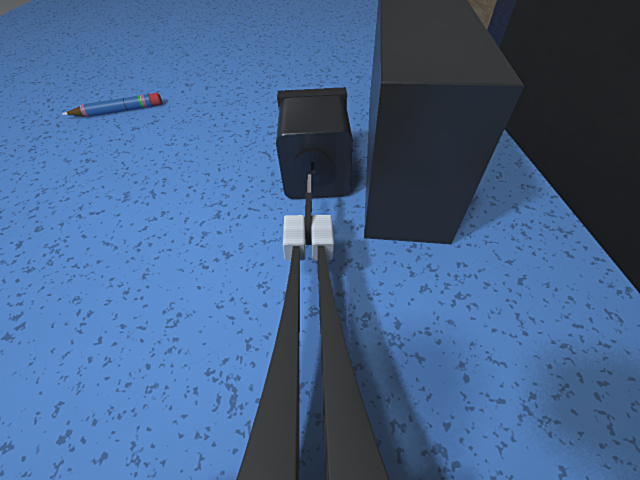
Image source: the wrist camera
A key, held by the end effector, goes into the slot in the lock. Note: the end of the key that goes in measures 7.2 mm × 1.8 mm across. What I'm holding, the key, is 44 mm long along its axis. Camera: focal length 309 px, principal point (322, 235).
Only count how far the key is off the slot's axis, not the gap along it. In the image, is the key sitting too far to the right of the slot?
No

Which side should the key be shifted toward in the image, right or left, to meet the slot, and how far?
Right, 1.9 mm

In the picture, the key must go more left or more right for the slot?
More right

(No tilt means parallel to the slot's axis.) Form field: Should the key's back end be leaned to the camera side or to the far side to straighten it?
The back end should be leaned 2° to the camera side.

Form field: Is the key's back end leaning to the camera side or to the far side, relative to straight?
The back end leans 2° to the far side.

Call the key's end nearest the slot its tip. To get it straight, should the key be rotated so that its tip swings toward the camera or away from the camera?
Away from the camera

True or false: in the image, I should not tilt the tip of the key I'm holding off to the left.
False

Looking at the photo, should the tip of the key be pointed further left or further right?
It should be pointed further left.

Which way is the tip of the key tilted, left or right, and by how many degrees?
Right, 2 degrees

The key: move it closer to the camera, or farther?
Farther

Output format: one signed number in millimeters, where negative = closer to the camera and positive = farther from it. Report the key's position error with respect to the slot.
-2.4
